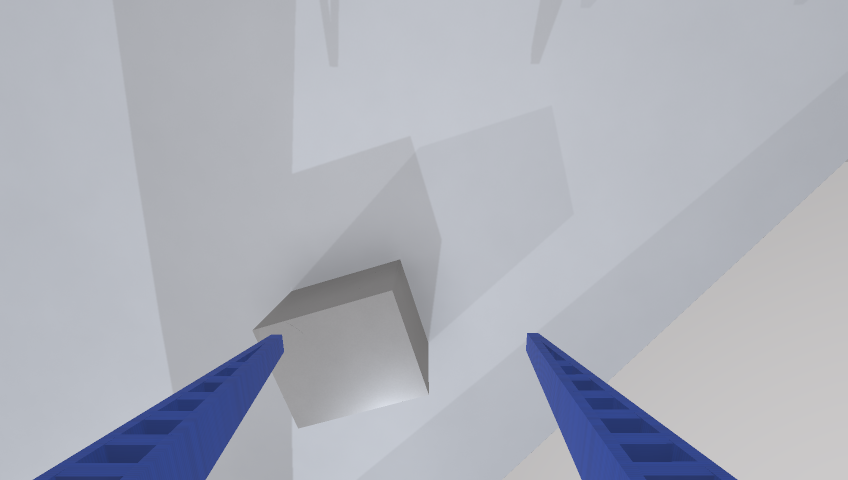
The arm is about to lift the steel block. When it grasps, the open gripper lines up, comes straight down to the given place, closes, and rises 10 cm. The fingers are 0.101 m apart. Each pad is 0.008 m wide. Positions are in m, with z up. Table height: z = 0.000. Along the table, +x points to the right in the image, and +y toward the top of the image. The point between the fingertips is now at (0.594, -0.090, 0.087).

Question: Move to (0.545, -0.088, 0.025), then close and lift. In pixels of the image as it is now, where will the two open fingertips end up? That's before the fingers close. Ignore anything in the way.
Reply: (242, 283) and (413, 282)

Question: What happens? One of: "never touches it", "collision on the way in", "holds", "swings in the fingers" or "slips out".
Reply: slips out

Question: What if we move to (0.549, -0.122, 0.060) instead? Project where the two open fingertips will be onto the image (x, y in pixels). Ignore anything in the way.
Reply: (224, 370) and (420, 369)

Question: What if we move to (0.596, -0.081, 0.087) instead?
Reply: (286, 324) and (533, 322)

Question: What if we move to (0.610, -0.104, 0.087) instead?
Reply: (323, 373) and (561, 372)

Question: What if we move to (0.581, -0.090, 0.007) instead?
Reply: (314, 276) and (471, 275)

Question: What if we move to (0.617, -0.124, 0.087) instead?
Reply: (342, 412) and (573, 412)

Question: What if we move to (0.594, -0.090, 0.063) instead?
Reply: (303, 316) and (512, 315)

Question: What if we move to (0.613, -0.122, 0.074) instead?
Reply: (341, 389) and (556, 388)

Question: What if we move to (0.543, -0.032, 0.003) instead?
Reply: (247, 185) and (411, 183)
